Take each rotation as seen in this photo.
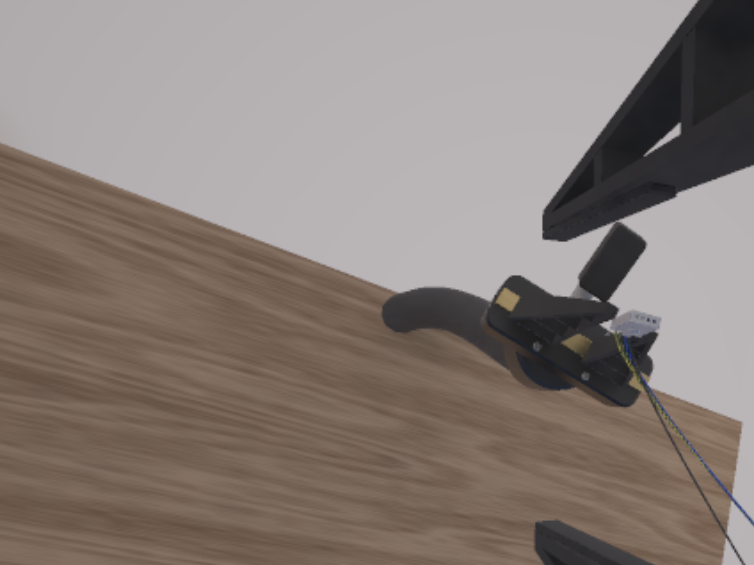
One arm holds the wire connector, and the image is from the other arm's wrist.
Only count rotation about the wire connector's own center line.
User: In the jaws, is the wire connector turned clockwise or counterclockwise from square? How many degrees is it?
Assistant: counterclockwise, 16°
